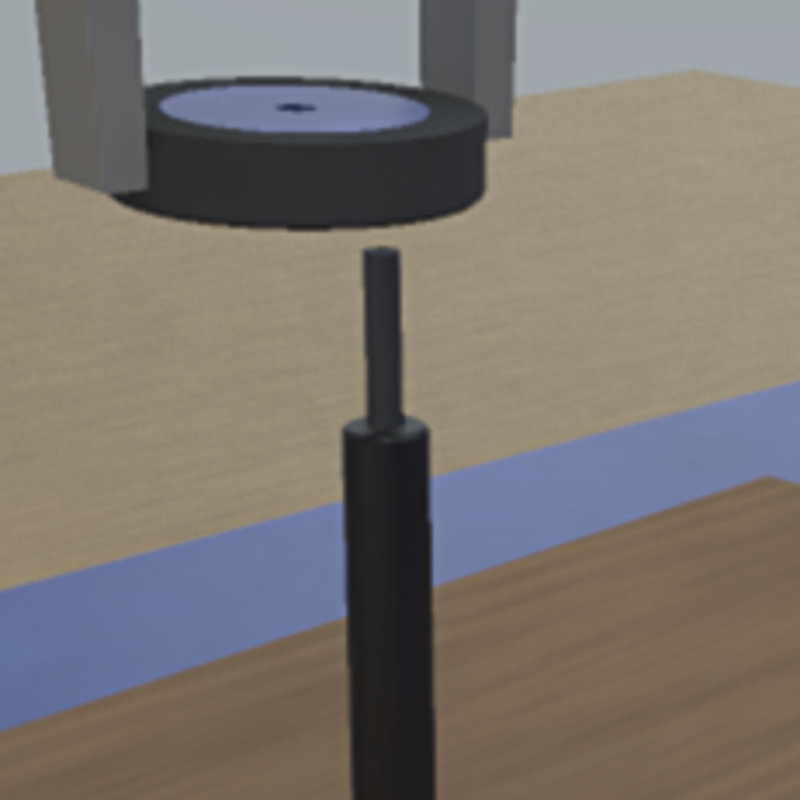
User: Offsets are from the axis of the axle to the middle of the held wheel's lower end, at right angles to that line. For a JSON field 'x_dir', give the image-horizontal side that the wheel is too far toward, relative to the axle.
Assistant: left
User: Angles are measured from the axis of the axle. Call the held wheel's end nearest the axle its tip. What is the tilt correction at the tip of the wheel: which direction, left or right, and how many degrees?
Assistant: Right, 2°
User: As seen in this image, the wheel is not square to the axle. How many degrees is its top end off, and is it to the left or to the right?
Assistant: 2 degrees, to the right
